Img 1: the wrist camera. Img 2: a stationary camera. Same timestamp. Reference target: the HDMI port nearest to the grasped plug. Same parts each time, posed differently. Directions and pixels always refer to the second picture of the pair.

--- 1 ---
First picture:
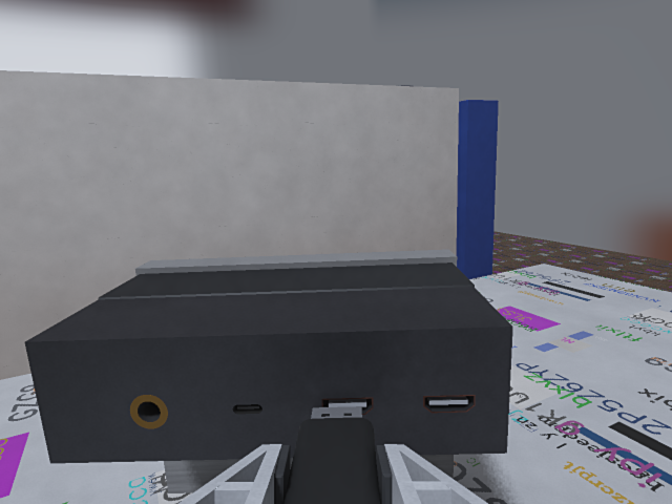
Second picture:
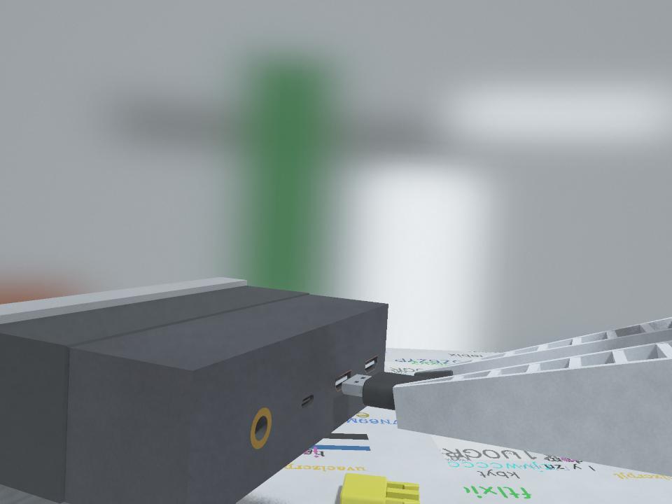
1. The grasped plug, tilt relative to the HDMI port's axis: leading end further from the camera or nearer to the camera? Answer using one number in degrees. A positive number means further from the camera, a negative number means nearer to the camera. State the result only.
1
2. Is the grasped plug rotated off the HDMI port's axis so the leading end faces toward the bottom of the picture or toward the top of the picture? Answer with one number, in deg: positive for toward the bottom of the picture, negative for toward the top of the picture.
2
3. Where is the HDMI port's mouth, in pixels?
(343, 380)
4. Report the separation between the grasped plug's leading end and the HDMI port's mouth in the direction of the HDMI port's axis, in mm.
3.4

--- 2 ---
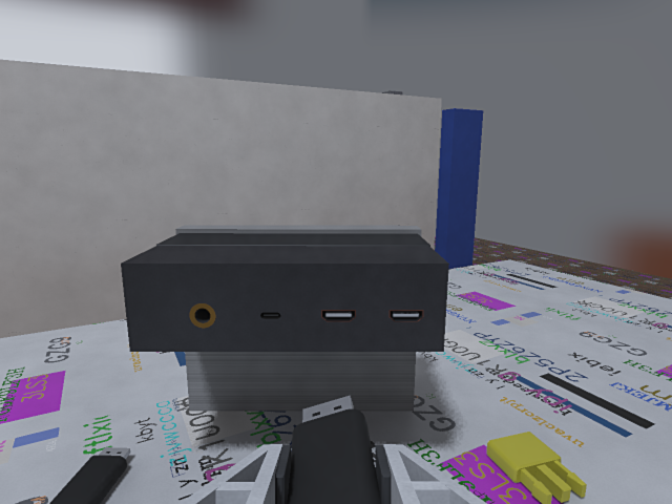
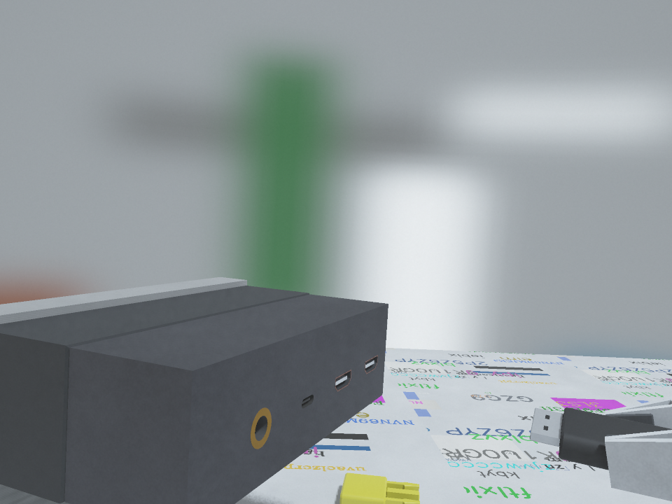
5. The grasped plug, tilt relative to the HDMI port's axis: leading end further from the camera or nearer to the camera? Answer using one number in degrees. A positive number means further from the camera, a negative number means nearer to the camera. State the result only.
-3
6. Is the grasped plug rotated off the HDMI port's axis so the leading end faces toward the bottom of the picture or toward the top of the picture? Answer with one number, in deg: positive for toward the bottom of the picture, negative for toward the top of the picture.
-2
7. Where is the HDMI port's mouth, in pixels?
(343, 380)
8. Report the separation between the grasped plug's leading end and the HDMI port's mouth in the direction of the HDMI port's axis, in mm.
67.7

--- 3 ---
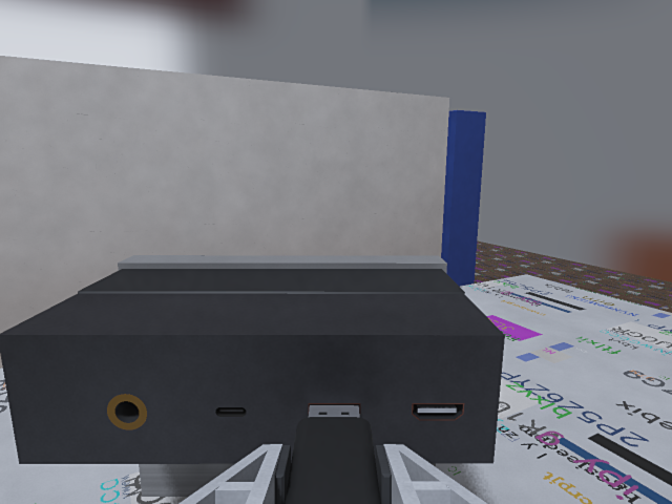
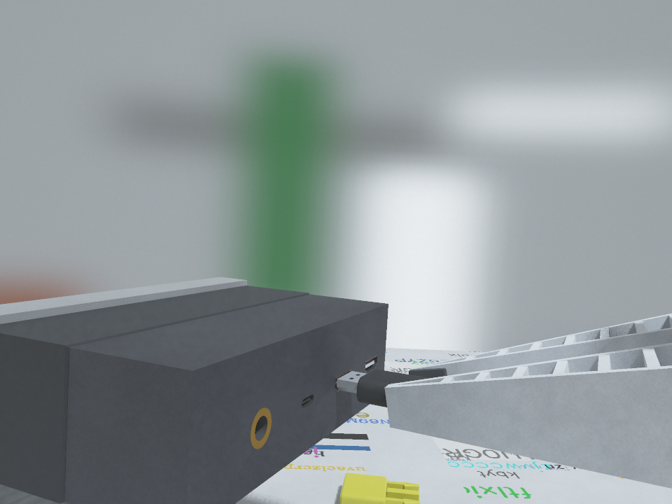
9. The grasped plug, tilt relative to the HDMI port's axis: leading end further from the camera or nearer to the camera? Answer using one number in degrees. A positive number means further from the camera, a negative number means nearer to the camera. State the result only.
1
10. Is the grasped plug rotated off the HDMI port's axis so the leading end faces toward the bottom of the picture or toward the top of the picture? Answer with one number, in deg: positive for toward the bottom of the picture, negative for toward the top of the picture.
0
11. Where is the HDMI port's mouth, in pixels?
(343, 380)
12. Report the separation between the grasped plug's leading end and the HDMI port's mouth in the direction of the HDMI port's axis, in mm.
0.2
